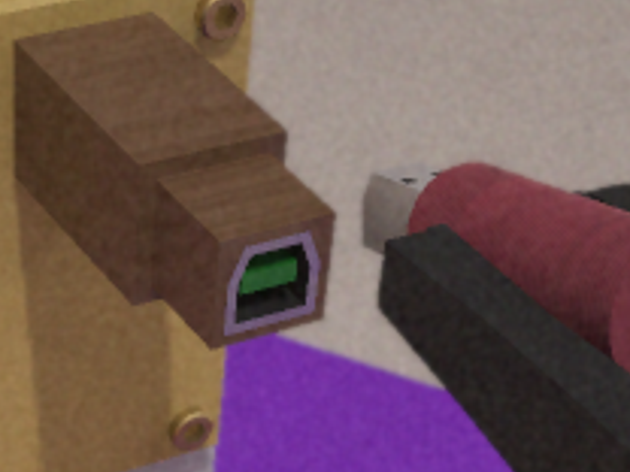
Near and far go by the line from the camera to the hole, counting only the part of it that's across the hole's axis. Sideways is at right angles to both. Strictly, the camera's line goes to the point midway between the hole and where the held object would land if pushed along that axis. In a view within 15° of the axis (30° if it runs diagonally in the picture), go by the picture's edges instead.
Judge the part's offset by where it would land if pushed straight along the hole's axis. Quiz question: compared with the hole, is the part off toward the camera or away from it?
Away from it
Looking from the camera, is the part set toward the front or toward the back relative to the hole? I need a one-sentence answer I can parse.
It is set toward the back.
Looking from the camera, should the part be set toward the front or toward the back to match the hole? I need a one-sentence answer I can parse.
It should be set toward the front.
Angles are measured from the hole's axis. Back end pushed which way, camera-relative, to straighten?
Away from the camera.
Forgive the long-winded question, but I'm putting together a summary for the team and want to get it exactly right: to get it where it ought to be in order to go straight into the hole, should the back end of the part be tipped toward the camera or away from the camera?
Away
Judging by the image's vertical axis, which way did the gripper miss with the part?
Up
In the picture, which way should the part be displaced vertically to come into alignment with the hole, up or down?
Down
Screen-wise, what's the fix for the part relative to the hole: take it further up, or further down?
Take it further down on the screen.
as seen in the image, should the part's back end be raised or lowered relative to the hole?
it should be lowered.
